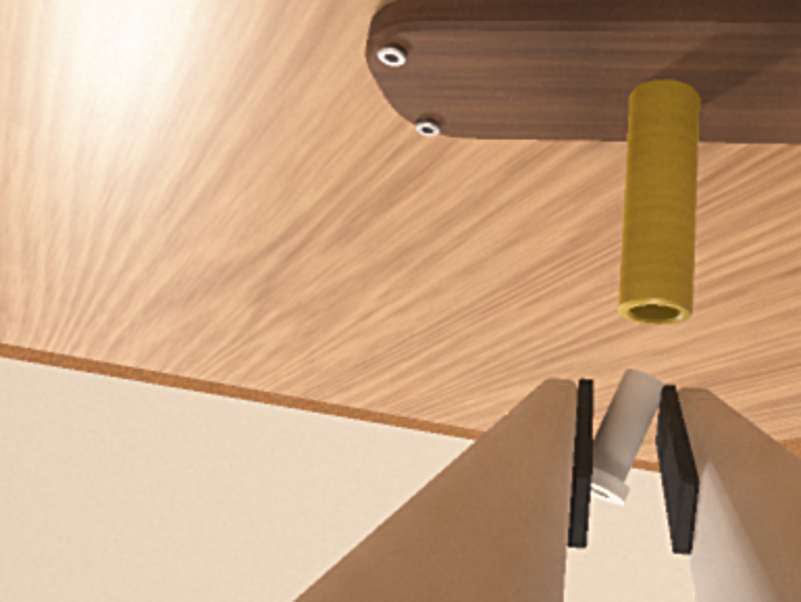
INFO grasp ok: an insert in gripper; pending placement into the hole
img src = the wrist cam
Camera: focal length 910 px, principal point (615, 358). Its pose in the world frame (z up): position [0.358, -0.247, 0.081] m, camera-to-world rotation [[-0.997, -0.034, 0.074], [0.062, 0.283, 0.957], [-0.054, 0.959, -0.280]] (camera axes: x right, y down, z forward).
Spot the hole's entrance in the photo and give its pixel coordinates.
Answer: (655, 314)
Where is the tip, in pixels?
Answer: (645, 380)
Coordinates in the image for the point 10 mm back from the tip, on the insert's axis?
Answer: (615, 445)
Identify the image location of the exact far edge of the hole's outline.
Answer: (654, 322)
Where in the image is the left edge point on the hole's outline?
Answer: (629, 313)
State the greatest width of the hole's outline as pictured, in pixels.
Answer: 51
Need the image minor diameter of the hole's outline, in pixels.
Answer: 17
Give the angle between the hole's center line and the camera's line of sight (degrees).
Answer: 71
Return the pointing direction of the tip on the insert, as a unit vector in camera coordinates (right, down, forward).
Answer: [0.40, -0.86, 0.30]
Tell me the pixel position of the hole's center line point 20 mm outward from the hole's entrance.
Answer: (648, 456)
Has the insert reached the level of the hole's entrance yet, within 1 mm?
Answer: No
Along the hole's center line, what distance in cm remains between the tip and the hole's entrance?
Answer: 0.95 cm
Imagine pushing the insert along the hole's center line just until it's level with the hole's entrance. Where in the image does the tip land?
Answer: (648, 314)
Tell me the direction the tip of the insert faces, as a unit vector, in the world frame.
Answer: [-0.35, 0.07, -0.93]
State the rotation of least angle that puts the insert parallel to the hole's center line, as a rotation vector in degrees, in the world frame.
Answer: [-4, -21, 0]
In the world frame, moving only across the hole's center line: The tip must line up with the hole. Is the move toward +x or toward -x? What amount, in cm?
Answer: 0.10 cm -x
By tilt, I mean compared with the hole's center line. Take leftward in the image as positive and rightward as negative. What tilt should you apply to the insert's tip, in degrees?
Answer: 21°
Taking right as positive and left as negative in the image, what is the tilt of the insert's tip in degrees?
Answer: 21°
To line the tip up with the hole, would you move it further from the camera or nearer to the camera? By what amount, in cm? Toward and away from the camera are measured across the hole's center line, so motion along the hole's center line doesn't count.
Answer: 0.01 cm nearer
